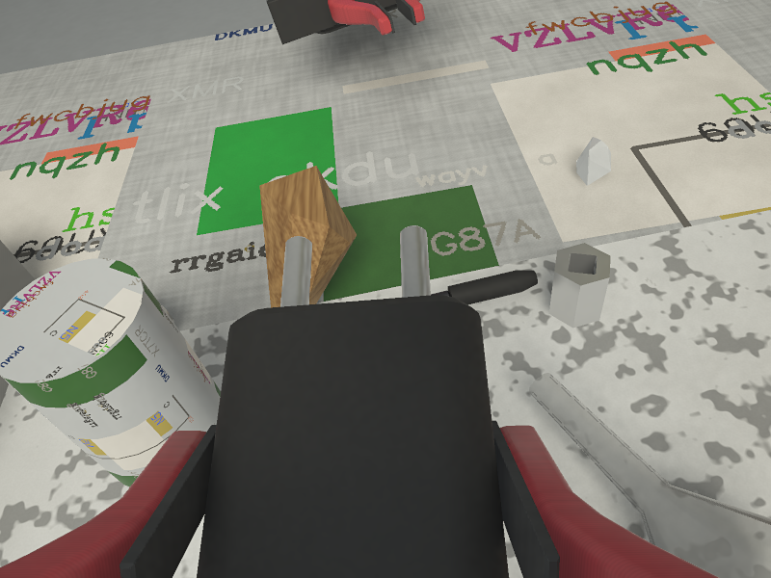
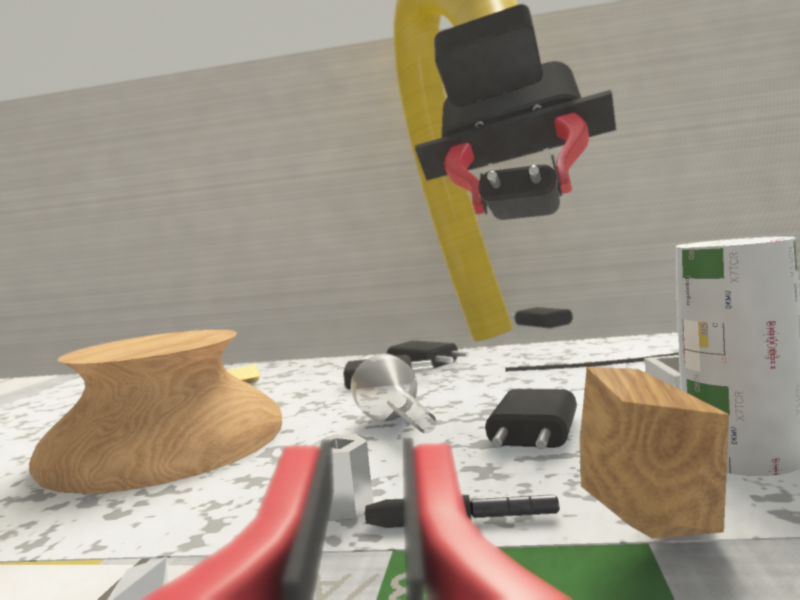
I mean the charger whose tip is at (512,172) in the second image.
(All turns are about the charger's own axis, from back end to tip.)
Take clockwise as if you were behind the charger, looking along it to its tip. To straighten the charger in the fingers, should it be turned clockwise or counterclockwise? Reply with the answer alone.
clockwise
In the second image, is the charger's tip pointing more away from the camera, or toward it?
toward
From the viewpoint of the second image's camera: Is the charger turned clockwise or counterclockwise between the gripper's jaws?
clockwise
